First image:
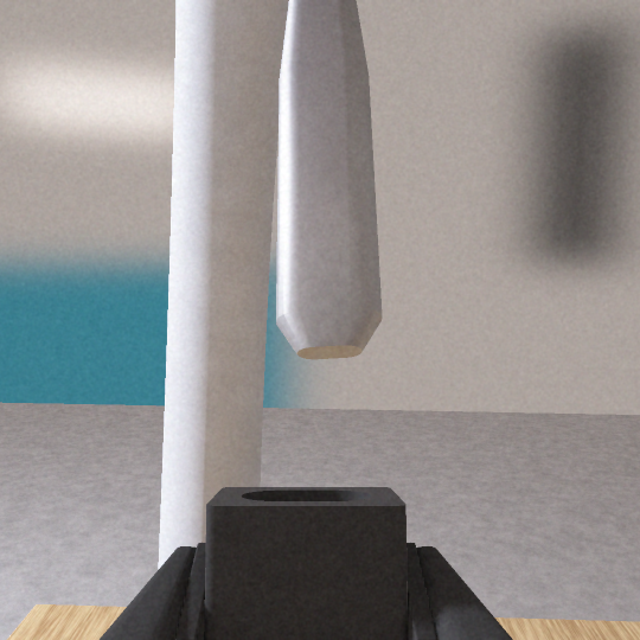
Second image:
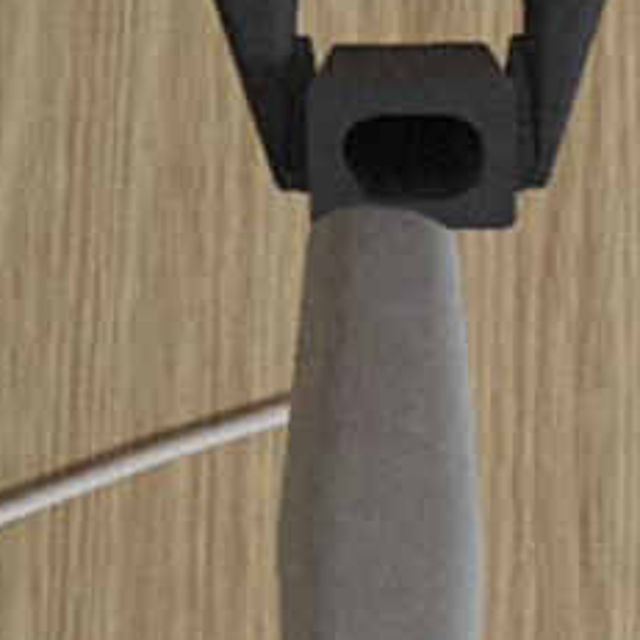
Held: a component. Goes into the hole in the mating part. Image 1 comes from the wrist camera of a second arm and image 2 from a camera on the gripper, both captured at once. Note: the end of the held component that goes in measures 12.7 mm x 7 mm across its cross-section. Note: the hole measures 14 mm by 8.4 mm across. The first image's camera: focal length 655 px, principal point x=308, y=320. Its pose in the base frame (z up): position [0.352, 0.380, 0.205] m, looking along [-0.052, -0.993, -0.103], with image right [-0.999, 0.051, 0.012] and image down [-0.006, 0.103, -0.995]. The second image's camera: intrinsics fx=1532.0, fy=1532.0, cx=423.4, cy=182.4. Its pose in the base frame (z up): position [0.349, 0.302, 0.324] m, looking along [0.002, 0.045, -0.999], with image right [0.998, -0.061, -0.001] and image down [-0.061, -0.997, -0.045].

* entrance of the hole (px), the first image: x=306, y=495
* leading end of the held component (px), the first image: x=329, y=352
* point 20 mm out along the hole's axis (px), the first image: x=306, y=312
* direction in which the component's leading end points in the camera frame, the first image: [0.01, 0.92, -0.39]
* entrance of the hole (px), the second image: x=412, y=157
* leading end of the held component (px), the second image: x=382, y=228
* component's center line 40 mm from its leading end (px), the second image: x=380, y=536
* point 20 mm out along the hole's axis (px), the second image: x=413, y=197
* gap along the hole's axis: 15.7 mm
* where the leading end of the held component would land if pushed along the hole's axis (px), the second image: x=384, y=193
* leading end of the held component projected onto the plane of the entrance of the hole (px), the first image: x=329, y=491
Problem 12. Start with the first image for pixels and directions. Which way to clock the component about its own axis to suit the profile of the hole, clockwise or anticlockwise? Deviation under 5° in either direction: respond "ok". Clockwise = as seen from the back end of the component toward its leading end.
anticlockwise
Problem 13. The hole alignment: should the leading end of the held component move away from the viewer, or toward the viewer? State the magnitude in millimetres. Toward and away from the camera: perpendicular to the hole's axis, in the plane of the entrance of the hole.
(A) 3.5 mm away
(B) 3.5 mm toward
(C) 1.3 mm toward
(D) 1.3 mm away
B
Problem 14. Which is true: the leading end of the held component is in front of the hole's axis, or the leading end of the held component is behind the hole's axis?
behind
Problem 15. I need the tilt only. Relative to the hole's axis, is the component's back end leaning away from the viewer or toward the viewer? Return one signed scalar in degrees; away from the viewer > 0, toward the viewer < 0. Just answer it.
16
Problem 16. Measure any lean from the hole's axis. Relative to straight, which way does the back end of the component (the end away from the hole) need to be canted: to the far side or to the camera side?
Camera side
